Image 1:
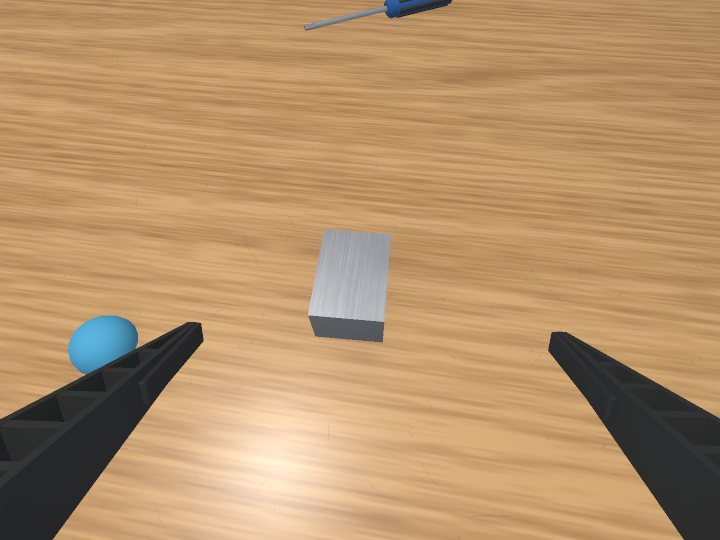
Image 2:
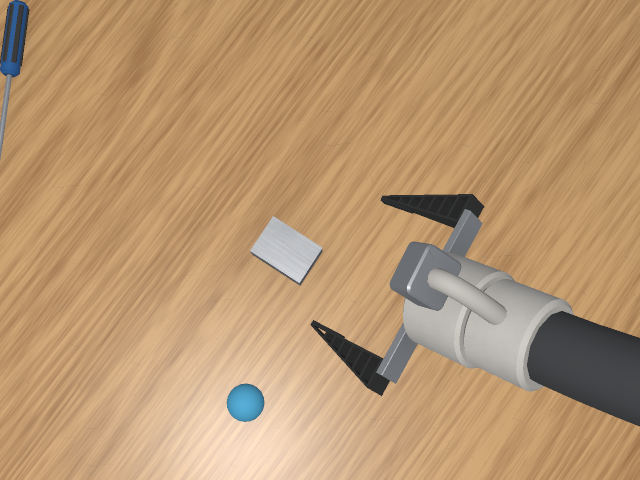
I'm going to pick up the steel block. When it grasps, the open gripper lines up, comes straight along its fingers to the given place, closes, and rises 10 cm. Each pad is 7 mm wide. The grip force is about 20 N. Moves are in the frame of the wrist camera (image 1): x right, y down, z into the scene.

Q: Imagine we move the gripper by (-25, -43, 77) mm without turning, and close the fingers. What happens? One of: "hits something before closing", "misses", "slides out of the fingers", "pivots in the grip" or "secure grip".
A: misses

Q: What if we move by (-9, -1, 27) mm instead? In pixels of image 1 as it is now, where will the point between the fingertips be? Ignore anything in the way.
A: (348, 320)

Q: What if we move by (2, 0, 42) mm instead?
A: (375, 318)
